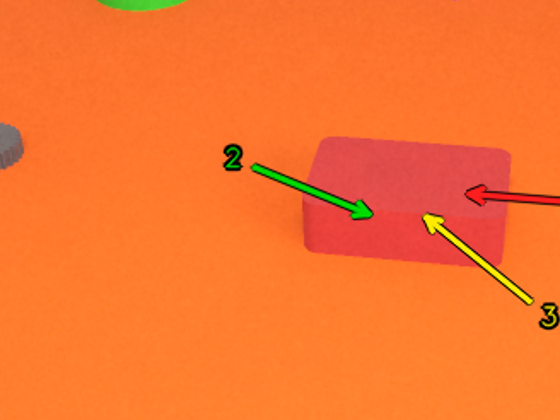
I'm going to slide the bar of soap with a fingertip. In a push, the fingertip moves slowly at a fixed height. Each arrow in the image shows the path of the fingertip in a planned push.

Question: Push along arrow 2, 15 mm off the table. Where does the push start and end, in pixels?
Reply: From (254, 167) to (369, 214)

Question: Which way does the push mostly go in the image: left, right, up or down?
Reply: right

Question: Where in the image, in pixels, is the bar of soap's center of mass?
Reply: (408, 199)

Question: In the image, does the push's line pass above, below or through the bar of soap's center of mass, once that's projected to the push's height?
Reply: Below it

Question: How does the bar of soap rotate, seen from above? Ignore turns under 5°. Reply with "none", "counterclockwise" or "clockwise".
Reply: counterclockwise
